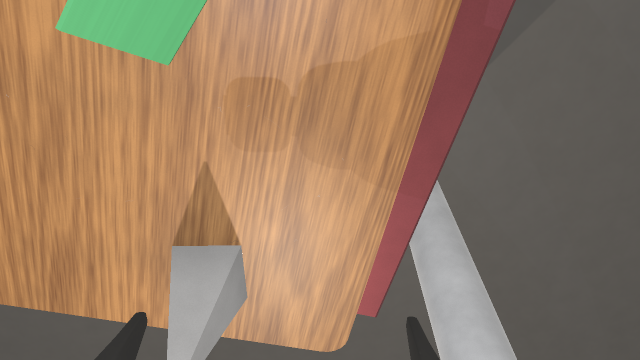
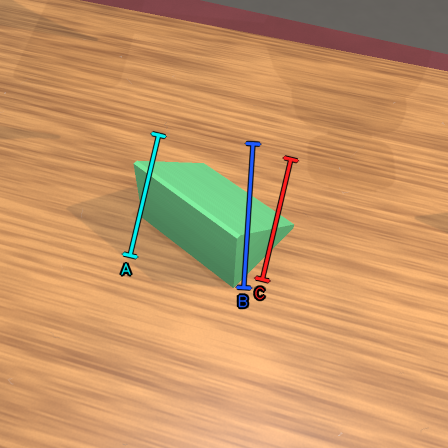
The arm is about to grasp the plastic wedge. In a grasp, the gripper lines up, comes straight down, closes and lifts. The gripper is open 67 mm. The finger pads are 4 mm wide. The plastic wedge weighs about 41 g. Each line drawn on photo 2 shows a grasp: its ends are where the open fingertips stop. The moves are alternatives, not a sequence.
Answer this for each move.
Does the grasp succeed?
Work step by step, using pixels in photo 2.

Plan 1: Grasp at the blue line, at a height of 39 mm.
Open fingertips: (243, 287) and (252, 143)
Way in: clear.
Between the pads: nothing. They close 3 mm short of it.
Answer: No

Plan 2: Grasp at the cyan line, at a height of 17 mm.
Open fingertips: (130, 255) and (158, 135)
Way in: clear.
The fingers overlap it by 19 mm from their tips.
They meet a corner or a slope.
That's too steep for friction to hold.
Answer: No
